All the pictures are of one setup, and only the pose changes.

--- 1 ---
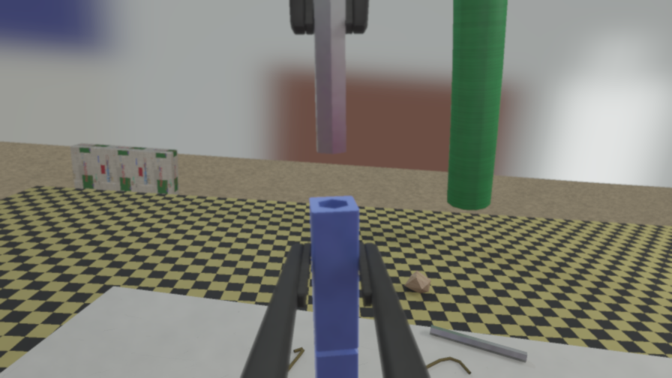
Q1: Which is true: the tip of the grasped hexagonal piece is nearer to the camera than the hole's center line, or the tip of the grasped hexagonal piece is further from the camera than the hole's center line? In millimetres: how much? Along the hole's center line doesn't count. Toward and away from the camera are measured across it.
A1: Further, 4.8 mm
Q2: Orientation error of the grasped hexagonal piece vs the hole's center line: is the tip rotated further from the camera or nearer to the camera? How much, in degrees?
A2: 0 degrees
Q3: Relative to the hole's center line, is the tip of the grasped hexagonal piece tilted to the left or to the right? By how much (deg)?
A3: 0 degrees
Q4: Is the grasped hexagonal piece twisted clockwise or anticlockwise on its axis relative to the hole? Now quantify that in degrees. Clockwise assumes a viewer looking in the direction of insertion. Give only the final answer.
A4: 0 degrees
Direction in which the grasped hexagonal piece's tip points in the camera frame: [0.01, 0.96, 0.27]

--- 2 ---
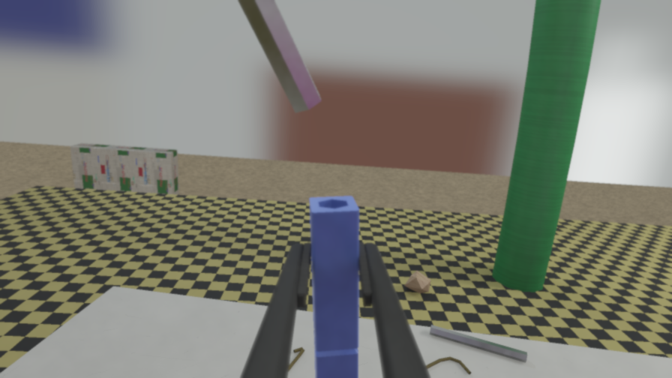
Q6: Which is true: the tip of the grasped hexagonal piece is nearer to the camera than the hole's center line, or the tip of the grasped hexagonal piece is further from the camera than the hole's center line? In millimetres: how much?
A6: Further, 7.5 mm
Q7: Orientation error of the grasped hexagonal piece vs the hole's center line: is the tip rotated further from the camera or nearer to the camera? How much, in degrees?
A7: Further, 17 degrees
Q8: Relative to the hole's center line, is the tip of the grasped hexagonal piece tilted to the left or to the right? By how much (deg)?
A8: Right, 23 degrees
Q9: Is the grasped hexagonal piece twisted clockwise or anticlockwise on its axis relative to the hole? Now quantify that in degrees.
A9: Clockwise, 2 degrees
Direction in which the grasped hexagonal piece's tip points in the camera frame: [0.39, 0.77, 0.51]
